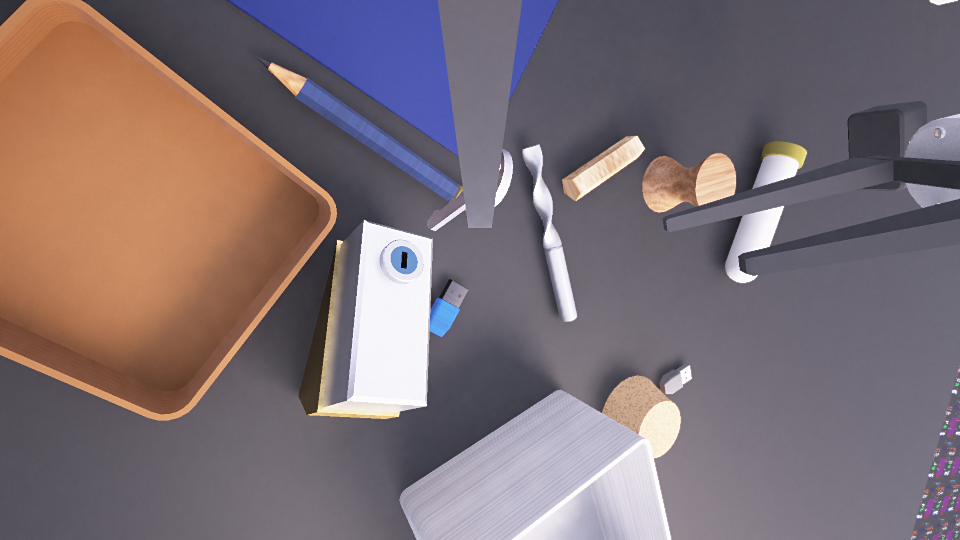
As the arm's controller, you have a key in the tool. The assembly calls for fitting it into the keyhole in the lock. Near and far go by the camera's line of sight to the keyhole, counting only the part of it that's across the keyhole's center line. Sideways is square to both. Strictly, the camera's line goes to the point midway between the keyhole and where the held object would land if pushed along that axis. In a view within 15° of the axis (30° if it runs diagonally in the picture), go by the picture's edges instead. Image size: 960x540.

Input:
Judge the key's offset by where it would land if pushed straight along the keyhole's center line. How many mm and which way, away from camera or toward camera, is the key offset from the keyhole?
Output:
2.3 mm toward the camera.

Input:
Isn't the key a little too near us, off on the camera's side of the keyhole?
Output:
Yes

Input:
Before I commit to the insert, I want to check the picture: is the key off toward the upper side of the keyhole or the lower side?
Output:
It's off toward the upper side in the picture.

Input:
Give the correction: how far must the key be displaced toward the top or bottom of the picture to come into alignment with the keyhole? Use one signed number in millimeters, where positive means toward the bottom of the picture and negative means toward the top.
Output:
+5.1 mm

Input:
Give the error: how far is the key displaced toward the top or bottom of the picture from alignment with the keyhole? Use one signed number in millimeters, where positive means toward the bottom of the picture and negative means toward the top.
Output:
-5.1 mm
